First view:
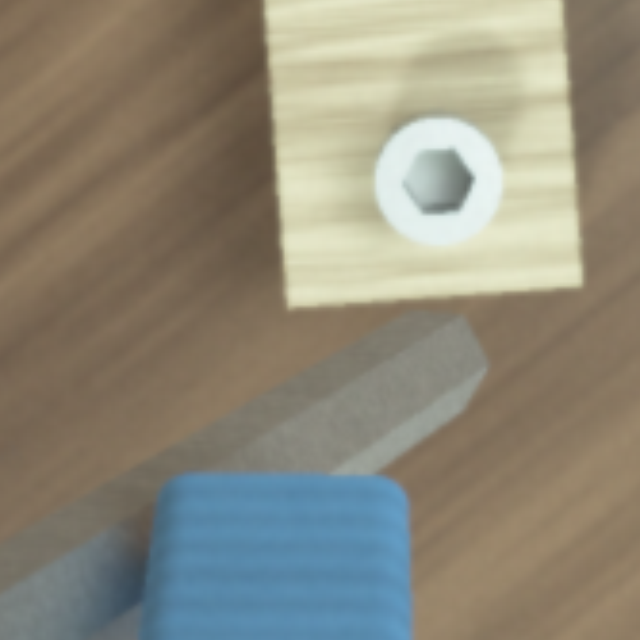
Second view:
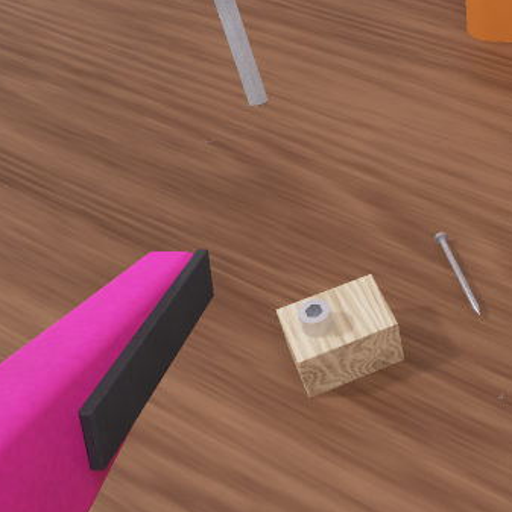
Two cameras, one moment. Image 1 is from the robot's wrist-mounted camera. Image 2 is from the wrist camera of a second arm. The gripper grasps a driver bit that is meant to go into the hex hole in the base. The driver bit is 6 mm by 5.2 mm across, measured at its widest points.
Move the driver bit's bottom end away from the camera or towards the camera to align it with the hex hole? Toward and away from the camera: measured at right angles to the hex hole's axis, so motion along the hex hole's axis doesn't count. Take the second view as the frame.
towards
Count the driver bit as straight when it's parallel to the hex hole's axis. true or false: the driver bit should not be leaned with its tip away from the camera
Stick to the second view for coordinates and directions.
false
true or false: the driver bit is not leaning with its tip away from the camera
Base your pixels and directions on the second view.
true
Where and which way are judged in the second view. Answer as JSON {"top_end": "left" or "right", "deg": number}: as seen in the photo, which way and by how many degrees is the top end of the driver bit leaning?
{"top_end": "left", "deg": 3}
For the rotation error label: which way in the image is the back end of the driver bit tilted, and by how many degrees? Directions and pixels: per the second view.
Left, 3°
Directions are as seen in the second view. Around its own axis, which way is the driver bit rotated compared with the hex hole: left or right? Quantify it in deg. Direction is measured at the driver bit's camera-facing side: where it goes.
5° left
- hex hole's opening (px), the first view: (438, 181)
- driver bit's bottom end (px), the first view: (439, 358)
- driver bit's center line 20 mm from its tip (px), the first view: (298, 448)
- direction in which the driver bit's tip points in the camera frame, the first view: [0.36, -0.05, 0.93]
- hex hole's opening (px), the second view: (313, 310)
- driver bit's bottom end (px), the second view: (258, 103)
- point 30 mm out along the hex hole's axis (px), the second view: (297, 252)
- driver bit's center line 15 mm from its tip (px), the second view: (241, 51)
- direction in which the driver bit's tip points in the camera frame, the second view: [0.21, 0.87, 0.44]
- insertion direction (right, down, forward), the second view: [0.05, 0.70, 0.71]
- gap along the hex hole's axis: 88.8 mm
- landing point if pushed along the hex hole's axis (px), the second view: (315, 305)
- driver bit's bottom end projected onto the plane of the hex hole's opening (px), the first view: (413, 169)
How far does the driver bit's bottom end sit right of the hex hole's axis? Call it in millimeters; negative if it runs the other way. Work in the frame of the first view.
-2.2
